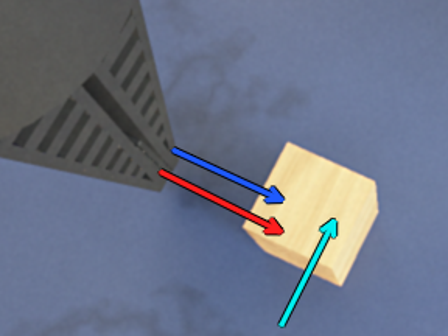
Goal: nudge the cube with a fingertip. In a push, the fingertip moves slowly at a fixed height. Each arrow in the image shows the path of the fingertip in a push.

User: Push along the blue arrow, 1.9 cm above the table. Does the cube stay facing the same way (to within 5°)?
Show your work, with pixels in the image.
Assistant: The push goes from (174, 150) to (280, 199).
In the image, it goes mostly right.
The center of mass is at (316, 218). Projected to the push's height, it's at (313, 214).
The push's line passes through the center of mass.
Pushing right, through the center of mass, slides it with almost no turn.
Answer: Yes
